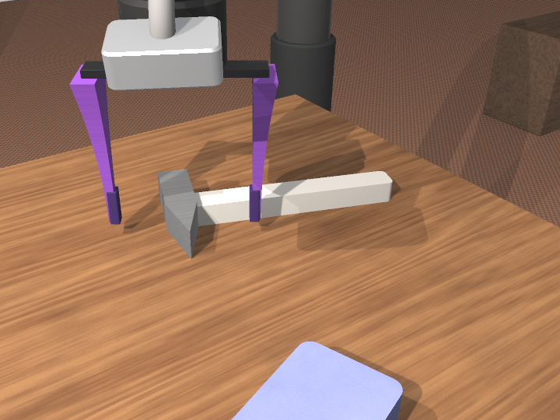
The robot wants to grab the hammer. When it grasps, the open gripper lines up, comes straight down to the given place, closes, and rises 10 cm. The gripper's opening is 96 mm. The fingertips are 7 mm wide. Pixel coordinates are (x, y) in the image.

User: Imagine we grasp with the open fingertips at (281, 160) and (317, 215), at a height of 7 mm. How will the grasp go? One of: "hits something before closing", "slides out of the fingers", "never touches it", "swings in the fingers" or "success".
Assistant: swings in the fingers
